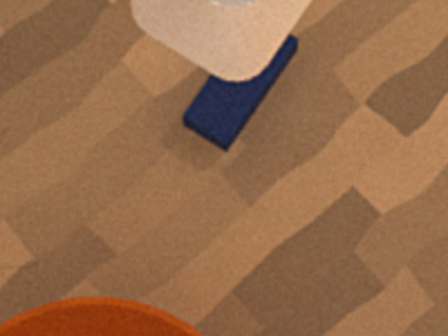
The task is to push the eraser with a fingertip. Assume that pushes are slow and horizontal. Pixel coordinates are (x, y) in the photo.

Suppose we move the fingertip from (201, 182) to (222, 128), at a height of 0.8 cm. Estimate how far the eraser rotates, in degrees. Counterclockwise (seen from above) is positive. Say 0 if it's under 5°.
0
